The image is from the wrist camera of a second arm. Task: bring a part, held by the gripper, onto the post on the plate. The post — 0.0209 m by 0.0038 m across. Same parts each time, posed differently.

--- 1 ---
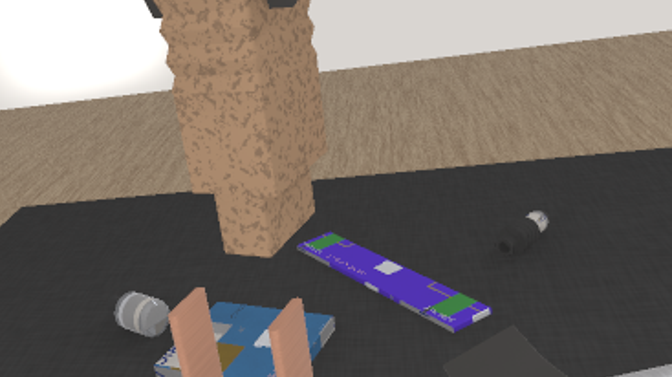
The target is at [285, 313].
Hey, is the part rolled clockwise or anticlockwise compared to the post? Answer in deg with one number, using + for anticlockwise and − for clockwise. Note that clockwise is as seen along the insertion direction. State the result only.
0

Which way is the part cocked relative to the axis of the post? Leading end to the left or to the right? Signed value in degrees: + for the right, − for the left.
0

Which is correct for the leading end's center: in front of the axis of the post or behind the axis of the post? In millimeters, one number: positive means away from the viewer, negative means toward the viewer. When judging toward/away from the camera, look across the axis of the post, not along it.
-0.2

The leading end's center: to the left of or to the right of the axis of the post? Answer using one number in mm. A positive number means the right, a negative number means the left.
-0.1

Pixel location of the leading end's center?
[271, 231]

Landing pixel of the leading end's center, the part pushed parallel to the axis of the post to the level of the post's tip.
[285, 314]

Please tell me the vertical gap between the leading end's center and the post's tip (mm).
29.4 mm

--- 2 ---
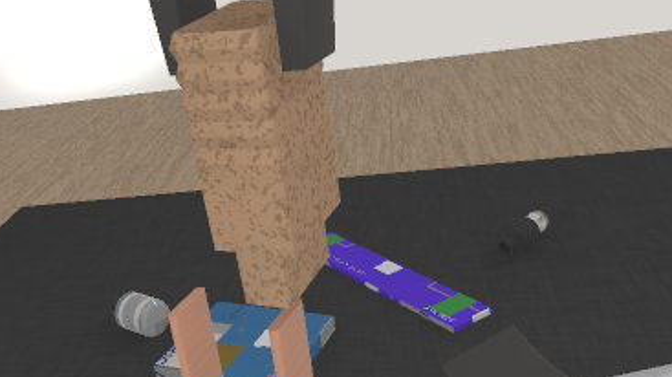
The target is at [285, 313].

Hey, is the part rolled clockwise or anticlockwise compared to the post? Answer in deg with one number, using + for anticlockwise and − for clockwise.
0

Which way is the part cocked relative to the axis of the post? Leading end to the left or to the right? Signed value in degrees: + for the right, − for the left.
1

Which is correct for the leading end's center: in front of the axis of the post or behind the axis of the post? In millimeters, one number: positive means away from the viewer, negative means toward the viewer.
5.1

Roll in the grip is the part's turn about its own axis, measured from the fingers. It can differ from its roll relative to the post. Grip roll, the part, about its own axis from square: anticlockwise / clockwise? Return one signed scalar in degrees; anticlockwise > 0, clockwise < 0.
0

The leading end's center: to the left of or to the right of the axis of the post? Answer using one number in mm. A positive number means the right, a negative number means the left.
3.0

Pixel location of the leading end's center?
[289, 279]

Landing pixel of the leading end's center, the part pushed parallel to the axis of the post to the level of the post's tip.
[293, 304]

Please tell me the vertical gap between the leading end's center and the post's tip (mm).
9.5 mm

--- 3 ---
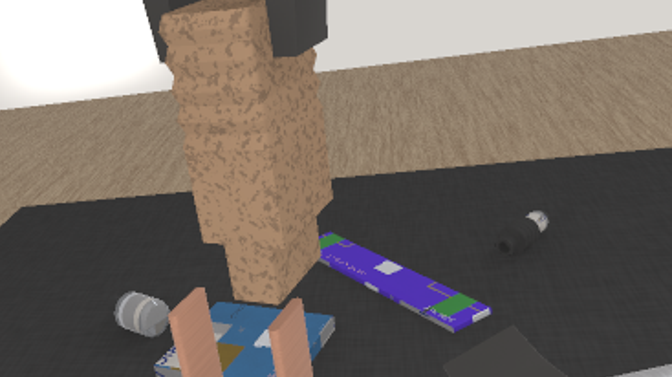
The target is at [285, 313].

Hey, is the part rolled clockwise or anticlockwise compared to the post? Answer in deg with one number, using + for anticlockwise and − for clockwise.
0

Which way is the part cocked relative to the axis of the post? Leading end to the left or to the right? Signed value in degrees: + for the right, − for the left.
0

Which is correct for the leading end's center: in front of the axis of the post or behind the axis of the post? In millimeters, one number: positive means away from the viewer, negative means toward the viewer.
0.0

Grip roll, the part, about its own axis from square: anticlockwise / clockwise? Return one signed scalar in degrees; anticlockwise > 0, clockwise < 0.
0

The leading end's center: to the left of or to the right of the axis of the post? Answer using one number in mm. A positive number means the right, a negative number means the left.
0.0

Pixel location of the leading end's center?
[279, 276]

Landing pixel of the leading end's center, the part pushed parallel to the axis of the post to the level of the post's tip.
[285, 313]

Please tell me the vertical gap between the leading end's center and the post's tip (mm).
13.6 mm

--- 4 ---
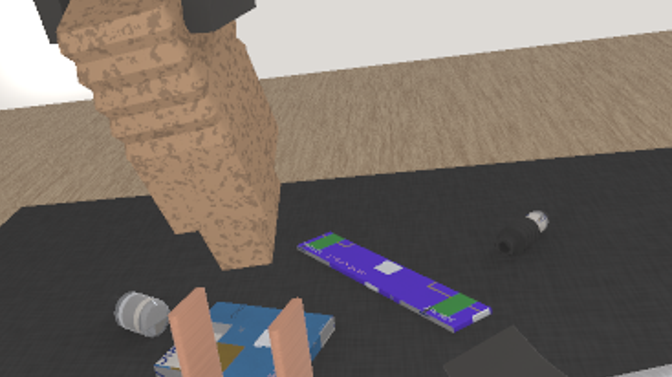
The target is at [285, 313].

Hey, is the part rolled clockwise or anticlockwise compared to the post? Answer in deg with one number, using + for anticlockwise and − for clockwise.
16

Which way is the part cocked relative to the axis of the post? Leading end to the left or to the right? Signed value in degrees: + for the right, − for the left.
12

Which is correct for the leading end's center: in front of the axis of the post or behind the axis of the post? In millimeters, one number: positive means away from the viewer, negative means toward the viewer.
-2.2

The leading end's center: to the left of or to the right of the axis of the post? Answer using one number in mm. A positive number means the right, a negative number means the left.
-5.7

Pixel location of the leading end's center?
[252, 225]

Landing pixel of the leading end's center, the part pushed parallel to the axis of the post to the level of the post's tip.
[268, 320]

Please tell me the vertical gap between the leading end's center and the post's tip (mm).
33.4 mm

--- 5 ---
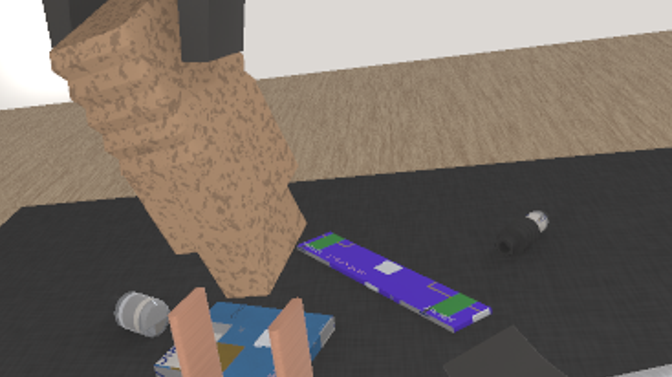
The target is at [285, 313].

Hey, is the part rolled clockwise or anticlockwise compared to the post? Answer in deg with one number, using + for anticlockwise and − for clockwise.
0

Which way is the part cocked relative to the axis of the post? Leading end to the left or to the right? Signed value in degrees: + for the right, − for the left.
18

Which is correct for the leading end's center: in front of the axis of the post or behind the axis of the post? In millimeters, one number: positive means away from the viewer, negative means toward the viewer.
-4.8

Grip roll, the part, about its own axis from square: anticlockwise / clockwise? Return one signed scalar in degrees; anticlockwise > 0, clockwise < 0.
-1

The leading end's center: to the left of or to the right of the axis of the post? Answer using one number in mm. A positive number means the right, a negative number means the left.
-2.7

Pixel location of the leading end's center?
[267, 259]

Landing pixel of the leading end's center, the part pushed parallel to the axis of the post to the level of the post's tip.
[278, 322]

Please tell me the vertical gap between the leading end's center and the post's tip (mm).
22.5 mm

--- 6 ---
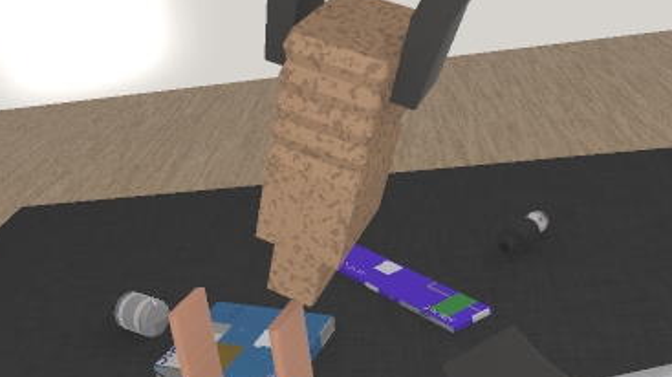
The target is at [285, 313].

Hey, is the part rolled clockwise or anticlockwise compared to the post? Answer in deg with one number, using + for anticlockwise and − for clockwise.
0

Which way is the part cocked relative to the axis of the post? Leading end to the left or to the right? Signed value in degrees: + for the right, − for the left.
-15

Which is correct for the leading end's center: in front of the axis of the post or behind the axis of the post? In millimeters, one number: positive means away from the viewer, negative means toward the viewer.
8.4

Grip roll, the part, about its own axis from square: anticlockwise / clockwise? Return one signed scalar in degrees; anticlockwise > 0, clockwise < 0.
0

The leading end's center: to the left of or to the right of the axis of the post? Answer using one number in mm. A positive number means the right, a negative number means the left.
9.9

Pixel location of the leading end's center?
[309, 268]

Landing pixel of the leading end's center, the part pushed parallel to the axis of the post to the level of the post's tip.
[313, 296]

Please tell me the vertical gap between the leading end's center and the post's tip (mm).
10.5 mm

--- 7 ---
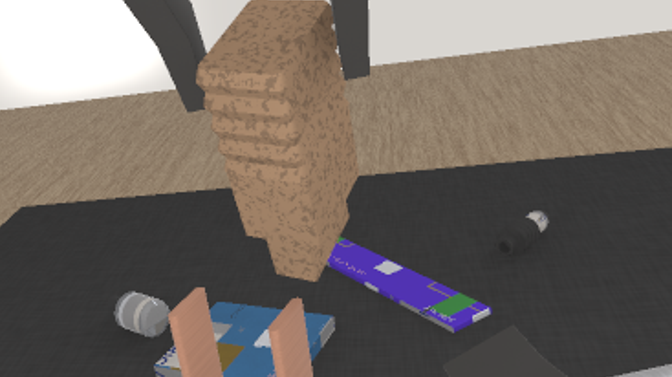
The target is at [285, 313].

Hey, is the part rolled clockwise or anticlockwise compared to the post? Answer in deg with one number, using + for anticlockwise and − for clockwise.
-2

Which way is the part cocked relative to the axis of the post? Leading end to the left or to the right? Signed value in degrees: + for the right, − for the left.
4

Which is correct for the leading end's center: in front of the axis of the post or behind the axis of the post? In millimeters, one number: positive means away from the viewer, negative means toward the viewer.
31.2

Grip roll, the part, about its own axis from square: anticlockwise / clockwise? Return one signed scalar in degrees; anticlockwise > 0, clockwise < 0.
-27

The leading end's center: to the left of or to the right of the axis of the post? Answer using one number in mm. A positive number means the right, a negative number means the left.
12.8

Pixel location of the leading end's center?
[313, 244]

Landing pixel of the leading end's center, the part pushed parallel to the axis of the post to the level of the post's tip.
[316, 265]

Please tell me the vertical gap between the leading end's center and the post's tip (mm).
8.3 mm

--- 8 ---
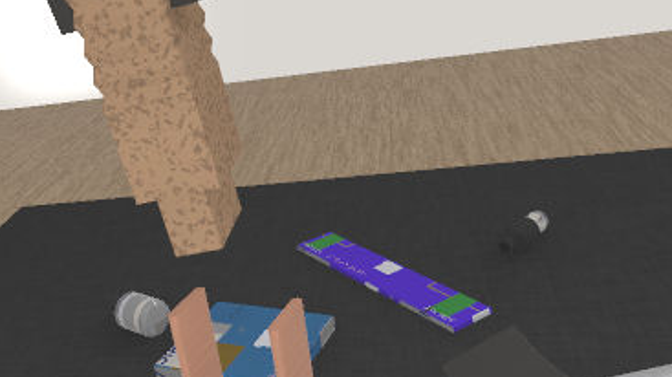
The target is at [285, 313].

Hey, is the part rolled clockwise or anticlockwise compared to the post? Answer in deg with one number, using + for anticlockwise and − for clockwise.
18

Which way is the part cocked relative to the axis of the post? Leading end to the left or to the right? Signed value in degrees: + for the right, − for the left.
6

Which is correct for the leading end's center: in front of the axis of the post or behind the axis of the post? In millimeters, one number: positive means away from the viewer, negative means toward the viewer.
15.5

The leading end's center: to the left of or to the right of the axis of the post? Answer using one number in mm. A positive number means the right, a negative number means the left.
-19.2

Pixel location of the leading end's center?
[210, 231]

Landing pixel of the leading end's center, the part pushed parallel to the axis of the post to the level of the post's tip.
[224, 301]

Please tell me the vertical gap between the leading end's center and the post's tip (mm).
26.3 mm
